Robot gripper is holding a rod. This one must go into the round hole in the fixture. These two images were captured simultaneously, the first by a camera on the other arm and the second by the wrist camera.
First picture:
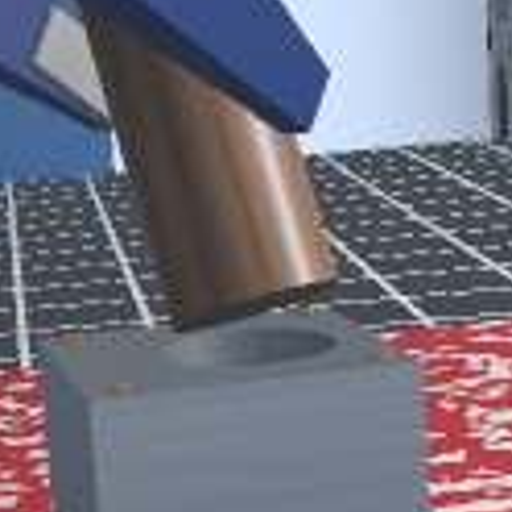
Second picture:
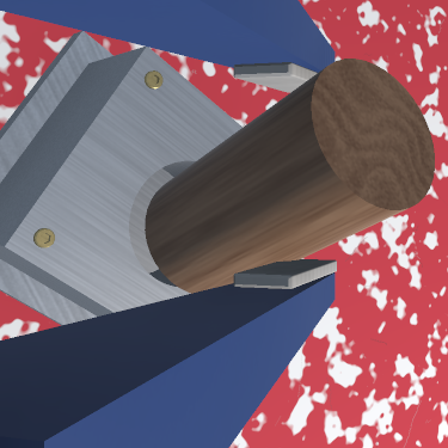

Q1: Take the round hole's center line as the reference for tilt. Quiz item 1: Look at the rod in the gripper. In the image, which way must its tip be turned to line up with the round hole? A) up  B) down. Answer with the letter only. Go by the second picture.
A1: A
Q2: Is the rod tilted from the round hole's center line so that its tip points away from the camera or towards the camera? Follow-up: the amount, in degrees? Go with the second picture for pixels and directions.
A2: 0.8 degrees towards
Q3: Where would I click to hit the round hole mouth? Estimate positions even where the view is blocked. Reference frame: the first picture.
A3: (248,347)
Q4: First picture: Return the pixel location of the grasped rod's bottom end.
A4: (255,306)
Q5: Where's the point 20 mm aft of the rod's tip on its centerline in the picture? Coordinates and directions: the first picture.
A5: (221,192)
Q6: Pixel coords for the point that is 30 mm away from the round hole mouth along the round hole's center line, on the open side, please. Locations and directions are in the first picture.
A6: (237,167)
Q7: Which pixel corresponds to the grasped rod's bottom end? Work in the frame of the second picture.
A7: (203,234)
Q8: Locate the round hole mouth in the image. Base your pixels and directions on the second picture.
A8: (189,224)
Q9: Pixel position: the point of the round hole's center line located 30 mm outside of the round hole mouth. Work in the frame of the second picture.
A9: (258,231)
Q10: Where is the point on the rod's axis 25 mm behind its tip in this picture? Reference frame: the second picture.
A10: (265,198)
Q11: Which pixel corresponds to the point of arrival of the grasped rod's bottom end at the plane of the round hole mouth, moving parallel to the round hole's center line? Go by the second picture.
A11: (189,233)
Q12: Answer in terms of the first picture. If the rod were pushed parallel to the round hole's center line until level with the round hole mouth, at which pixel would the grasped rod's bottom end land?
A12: (258,348)
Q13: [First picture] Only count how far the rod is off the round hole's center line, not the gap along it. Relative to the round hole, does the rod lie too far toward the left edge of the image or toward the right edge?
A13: It lies too far toward the right edge.
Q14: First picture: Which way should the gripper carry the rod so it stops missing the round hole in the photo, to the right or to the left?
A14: It should carry it to the left.
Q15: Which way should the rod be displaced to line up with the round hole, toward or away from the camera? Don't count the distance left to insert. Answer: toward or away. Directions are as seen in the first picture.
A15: away
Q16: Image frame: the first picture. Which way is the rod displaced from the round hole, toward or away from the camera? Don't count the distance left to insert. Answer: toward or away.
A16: toward
